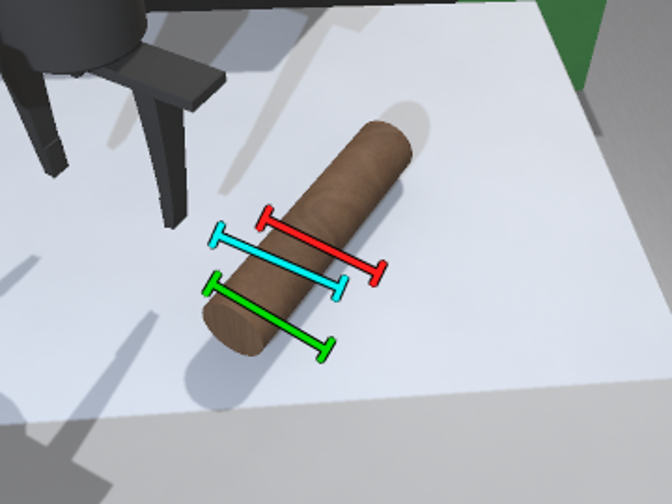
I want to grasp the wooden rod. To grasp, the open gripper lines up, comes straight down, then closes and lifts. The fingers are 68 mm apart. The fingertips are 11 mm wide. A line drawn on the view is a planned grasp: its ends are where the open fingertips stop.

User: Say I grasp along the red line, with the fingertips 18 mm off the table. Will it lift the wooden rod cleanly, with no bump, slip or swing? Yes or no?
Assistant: Yes
